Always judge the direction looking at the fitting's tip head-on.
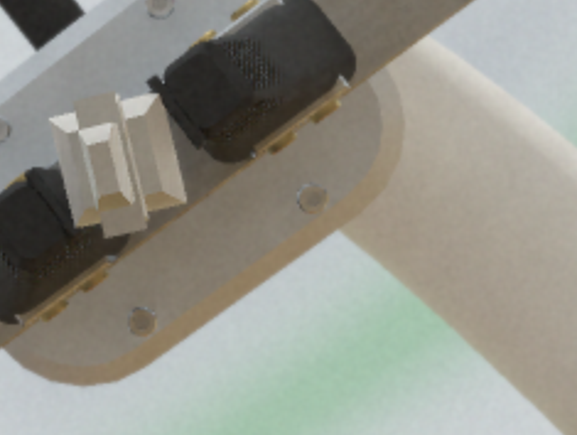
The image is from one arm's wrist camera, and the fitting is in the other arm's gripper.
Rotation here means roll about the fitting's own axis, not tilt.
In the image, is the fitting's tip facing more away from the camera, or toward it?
toward
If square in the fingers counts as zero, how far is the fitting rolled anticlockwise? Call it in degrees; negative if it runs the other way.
-24
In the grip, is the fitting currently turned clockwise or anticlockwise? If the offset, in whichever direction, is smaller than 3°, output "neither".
clockwise
